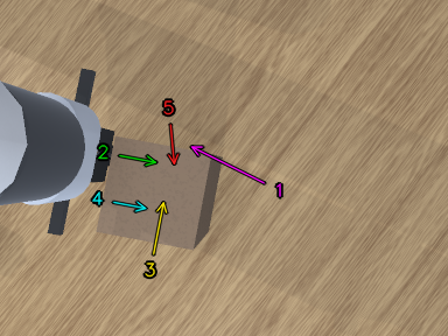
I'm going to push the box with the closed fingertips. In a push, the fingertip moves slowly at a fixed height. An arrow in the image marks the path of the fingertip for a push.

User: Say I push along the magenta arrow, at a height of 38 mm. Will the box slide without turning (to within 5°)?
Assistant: No
